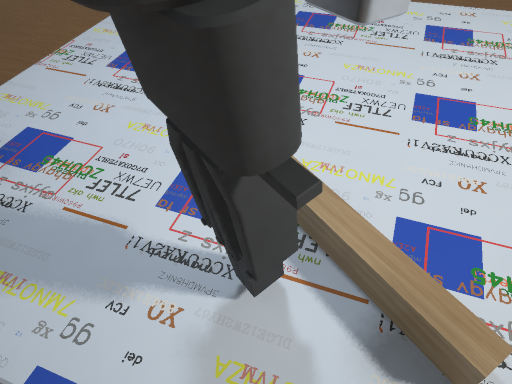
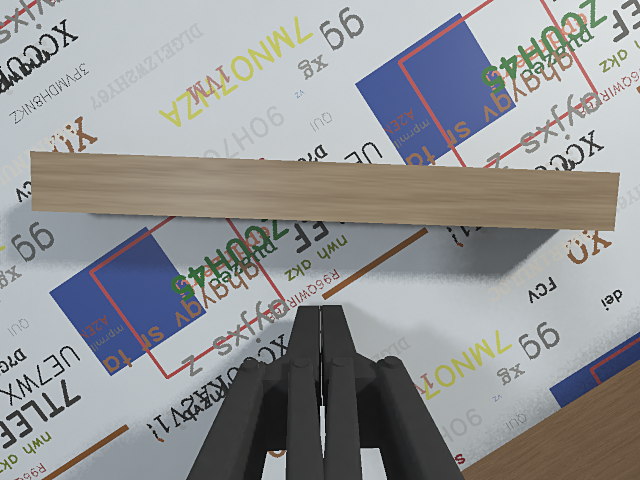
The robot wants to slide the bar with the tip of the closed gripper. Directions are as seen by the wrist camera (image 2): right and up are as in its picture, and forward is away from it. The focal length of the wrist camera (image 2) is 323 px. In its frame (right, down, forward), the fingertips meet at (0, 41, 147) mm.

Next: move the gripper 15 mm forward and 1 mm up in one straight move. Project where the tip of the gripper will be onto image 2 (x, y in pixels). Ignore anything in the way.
(320, 319)

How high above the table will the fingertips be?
-6 mm

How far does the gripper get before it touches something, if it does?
About 8 mm
